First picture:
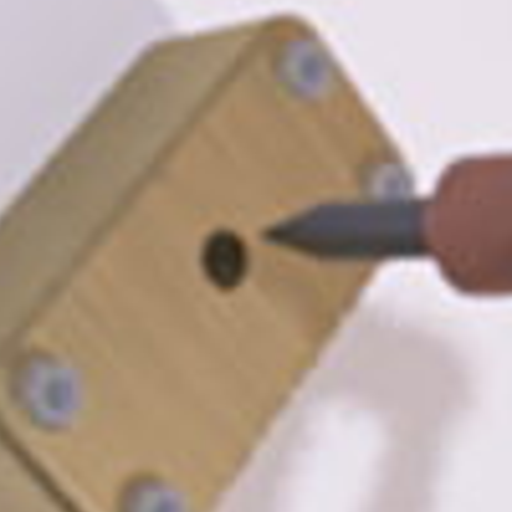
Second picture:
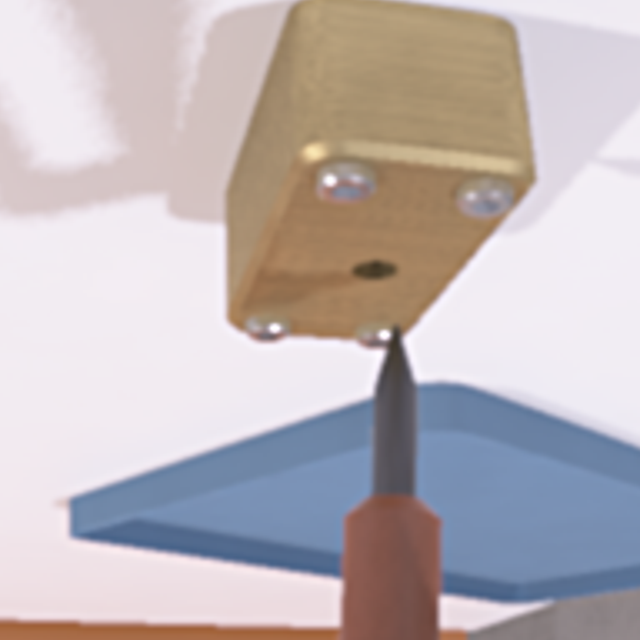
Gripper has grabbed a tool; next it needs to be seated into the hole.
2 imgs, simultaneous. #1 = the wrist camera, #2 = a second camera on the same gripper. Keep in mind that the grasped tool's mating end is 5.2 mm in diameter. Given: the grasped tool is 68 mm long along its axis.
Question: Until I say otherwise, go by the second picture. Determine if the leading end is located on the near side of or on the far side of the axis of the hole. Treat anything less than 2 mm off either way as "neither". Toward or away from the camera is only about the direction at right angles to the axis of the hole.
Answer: neither

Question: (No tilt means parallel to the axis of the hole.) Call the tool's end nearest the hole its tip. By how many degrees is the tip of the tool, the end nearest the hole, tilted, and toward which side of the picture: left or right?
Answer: 3° to the right

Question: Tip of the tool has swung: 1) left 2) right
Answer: 2
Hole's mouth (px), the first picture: [225, 259]
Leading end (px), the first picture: [262, 234]
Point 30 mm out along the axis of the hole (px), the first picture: [477, 237]
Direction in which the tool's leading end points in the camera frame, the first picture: [-0.78, 0.10, 0.61]
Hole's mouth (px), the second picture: [375, 270]
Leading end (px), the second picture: [396, 325]
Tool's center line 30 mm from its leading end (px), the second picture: [391, 578]
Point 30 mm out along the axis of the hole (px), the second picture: [385, 517]
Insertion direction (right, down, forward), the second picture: [0.01, -0.99, 0.17]
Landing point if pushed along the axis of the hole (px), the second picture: [393, 272]
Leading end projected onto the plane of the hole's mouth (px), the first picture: [211, 239]
